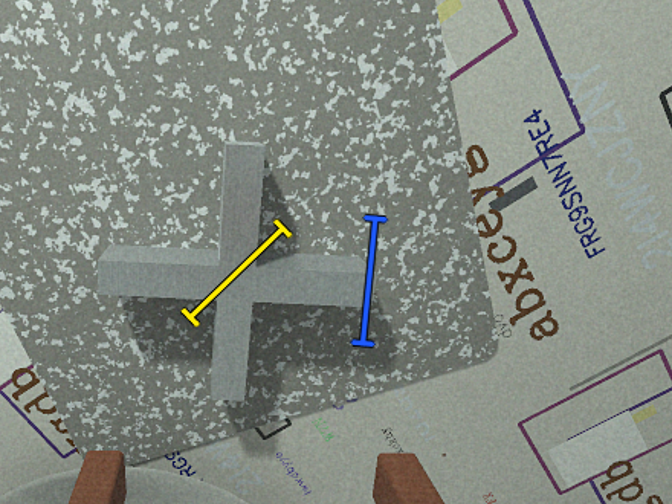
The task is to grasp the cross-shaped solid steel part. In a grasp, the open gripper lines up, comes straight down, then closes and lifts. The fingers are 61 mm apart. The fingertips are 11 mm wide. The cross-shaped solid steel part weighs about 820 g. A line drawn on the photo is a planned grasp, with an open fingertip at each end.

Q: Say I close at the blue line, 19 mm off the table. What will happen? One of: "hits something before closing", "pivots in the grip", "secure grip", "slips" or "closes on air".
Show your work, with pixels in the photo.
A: Open fingertips: [375, 218] and [362, 343]
Way in: clear.
The fingers overlap it by 9 mm from their tips.
Width at the pads: 15 mm
Once gripped, the pads press on it head-on.
Weight: about 820 g
Center of mass: [234, 274], 60 mm horizontally from the middle of where it's gripped
That's more twist than the pads can resist.
Answer: pivots in the grip
